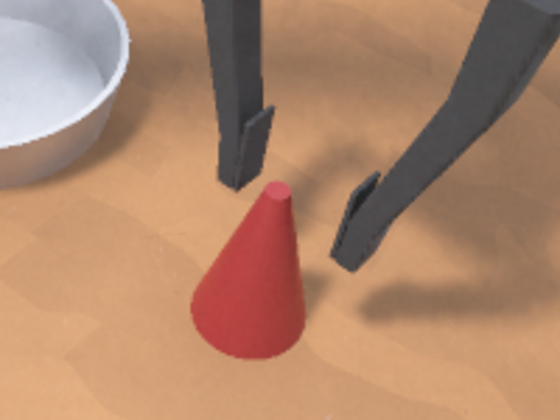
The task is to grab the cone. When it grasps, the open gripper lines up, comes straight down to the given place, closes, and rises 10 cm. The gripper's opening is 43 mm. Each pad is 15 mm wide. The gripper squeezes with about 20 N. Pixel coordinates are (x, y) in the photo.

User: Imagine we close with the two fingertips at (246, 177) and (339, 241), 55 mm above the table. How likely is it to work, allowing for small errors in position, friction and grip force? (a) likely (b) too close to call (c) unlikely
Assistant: b
